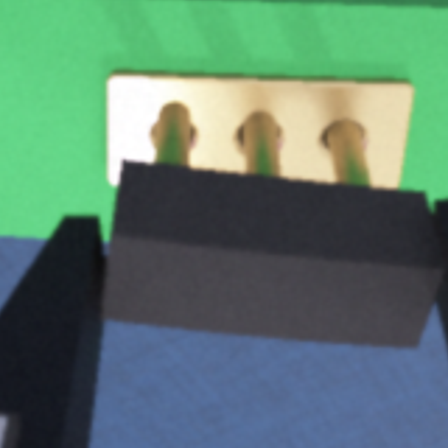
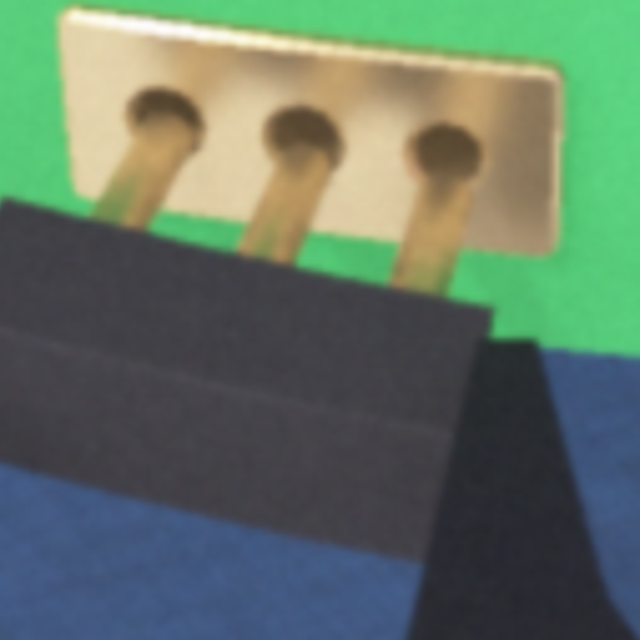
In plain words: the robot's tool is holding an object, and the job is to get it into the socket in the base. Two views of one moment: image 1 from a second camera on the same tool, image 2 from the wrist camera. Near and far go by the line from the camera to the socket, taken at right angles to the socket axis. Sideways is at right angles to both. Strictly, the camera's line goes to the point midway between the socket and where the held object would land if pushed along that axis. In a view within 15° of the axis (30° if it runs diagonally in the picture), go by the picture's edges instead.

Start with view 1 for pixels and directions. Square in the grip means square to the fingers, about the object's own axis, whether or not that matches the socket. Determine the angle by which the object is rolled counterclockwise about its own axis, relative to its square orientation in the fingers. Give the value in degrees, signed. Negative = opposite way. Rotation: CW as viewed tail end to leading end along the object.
-11

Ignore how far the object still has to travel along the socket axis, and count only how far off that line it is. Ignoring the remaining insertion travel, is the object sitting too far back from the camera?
No.

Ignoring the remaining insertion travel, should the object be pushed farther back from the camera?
Yes.

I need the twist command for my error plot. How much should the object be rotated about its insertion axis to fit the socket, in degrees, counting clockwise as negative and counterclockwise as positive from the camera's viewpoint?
6°

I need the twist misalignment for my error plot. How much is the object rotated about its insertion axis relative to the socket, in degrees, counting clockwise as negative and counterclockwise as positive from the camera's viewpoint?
-6°

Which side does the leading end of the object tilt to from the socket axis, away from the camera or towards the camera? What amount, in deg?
0 degrees

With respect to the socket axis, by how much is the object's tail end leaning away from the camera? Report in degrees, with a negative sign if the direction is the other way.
0
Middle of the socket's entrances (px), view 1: (258,139)
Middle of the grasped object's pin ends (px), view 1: (259,124)
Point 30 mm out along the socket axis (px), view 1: (268,278)
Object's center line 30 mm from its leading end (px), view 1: (269,263)
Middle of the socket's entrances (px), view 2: (303,142)
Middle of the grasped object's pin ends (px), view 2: (304,168)
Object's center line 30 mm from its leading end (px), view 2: (209,394)
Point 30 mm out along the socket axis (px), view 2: (207,365)
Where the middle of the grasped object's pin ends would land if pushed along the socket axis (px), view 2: (304,167)
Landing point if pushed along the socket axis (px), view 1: (259,124)
